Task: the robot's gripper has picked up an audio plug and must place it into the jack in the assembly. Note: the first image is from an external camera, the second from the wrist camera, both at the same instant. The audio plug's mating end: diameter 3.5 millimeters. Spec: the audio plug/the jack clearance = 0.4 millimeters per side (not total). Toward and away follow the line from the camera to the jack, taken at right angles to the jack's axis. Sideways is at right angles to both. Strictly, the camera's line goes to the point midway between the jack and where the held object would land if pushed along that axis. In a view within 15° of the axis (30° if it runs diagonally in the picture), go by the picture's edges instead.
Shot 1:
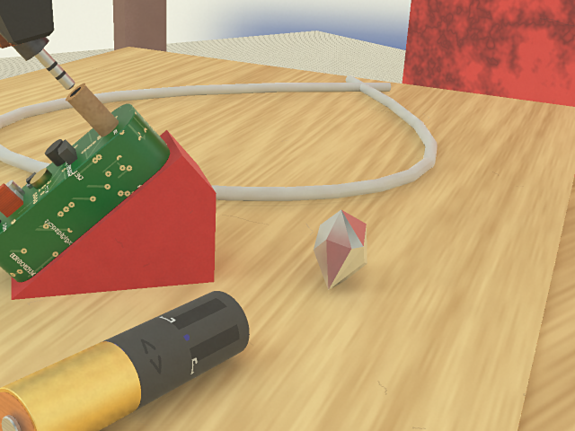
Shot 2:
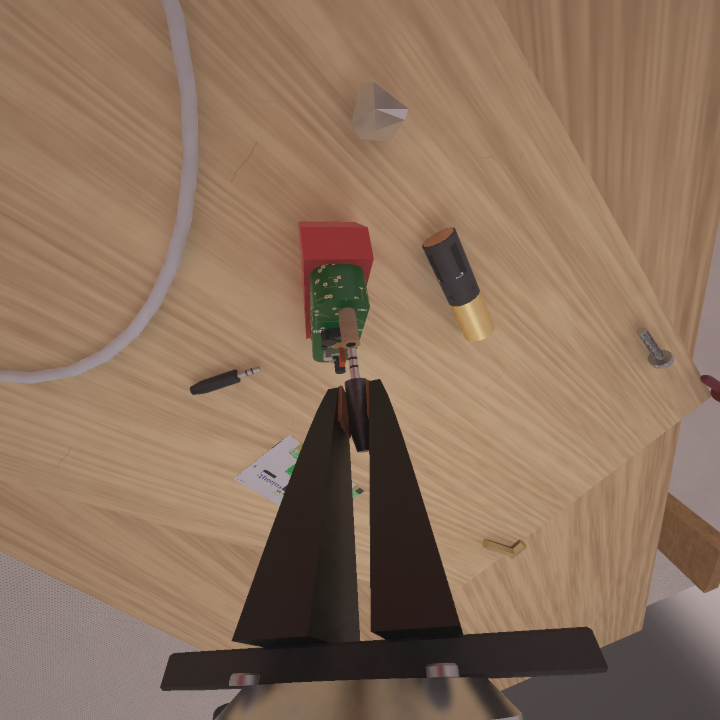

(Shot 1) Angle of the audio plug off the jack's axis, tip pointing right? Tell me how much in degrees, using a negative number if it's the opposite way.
0
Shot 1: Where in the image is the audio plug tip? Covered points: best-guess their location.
(71, 86)
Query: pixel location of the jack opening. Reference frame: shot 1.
(75, 92)
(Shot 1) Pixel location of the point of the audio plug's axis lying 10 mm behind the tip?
(47, 61)
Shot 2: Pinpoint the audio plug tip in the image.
(351, 348)
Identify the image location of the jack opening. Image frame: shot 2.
(351, 344)
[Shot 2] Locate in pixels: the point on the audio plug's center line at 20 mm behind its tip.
(358, 396)
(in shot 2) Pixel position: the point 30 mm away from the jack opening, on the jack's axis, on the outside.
(361, 418)
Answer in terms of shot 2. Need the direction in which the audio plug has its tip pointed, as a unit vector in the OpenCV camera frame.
[-0.13, -0.93, 0.35]
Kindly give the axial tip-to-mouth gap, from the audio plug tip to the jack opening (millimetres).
1.8
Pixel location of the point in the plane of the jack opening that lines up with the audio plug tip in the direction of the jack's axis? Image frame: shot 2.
(350, 344)
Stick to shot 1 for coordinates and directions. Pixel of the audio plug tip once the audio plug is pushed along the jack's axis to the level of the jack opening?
(76, 91)
